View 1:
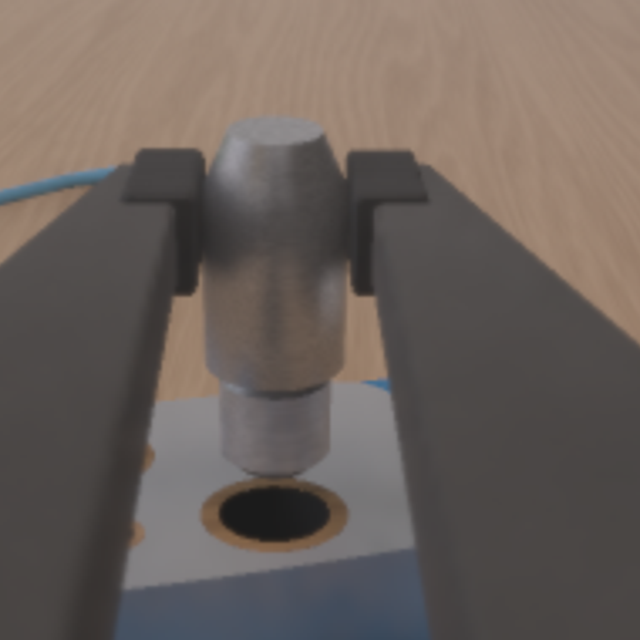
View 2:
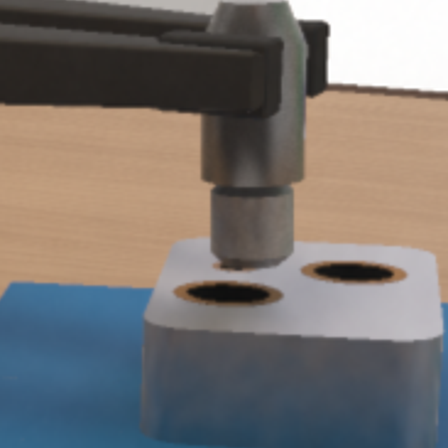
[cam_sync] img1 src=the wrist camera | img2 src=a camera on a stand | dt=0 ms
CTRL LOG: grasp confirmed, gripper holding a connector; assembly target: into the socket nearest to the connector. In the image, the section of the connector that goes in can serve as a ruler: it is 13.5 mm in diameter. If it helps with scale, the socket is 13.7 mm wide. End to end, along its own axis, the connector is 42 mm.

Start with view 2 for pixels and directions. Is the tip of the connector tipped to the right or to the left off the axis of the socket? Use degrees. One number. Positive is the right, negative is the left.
+2
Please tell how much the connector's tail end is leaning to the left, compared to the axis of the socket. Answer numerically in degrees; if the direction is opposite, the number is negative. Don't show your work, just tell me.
+2
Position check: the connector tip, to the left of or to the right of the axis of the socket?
Right
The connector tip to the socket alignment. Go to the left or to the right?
Left
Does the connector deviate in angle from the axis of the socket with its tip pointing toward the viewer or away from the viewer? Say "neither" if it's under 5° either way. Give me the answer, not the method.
neither
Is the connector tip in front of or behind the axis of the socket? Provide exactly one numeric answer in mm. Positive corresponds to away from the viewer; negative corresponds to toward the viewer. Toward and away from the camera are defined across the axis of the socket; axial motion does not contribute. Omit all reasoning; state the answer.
-1
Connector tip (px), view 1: [274, 459]
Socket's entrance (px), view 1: [274, 513]
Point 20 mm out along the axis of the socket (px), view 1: [274, 366]
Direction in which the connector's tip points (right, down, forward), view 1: [-0.01, 0.97, 0.25]
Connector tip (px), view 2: [251, 263]
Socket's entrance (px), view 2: [228, 293]
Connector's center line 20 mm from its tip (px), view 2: [252, 140]
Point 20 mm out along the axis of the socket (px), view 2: [233, 172]
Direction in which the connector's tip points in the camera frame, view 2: [0.02, 0.97, 0.24]
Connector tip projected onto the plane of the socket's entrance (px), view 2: [250, 296]
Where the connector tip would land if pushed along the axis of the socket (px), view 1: [275, 498]
